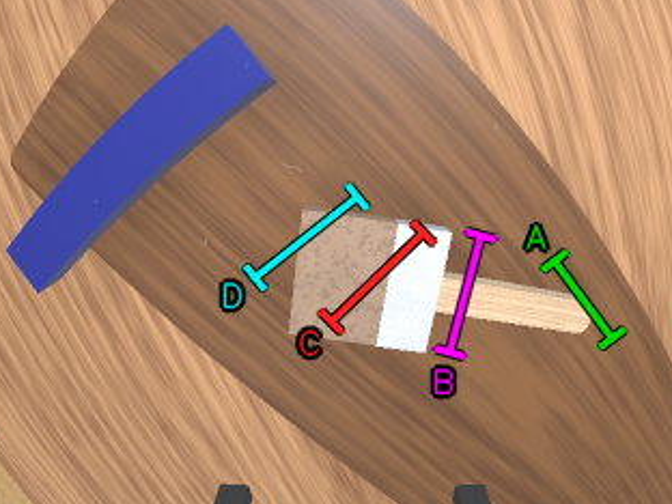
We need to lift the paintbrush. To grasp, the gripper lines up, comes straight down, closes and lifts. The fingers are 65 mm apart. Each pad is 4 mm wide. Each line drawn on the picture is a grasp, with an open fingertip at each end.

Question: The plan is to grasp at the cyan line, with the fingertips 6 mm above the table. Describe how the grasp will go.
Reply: It slips out as the fingers close.
